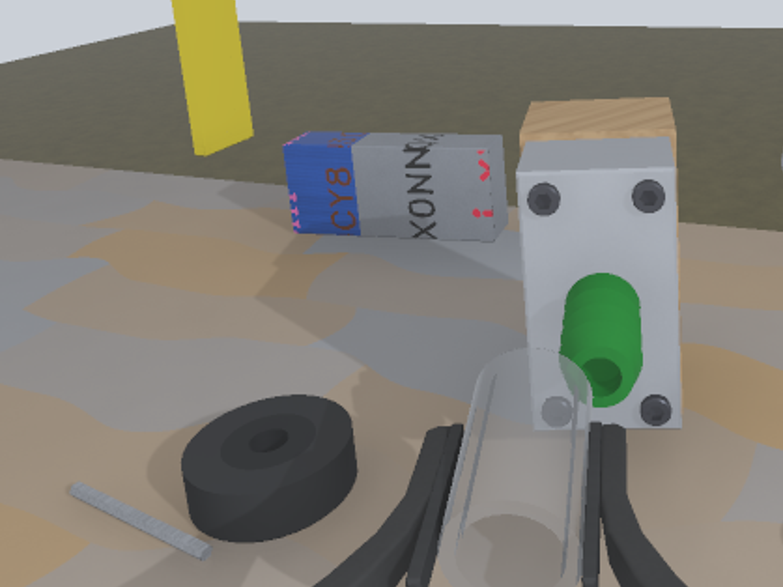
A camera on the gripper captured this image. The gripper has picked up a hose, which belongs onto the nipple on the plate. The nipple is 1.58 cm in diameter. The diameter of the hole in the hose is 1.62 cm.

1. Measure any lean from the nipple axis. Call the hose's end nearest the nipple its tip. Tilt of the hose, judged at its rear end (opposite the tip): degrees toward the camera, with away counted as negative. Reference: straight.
-7°
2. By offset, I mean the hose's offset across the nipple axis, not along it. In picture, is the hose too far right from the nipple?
No
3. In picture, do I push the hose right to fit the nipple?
Yes
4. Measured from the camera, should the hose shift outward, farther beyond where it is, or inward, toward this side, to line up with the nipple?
Inward
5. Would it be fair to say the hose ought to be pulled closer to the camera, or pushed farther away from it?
pulled
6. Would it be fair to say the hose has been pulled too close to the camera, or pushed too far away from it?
pushed
